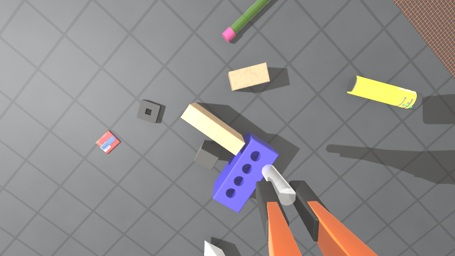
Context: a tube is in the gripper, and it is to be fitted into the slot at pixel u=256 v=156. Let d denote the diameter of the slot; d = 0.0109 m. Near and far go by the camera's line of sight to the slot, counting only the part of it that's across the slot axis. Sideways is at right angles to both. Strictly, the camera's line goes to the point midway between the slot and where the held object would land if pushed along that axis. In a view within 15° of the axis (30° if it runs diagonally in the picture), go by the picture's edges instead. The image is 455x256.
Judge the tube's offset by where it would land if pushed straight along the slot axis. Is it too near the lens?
Yes
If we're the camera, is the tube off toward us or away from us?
toward us
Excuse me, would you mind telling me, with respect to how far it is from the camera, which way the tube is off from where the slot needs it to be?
Too near the camera
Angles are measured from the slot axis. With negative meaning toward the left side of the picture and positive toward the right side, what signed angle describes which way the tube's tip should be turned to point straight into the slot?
+3°
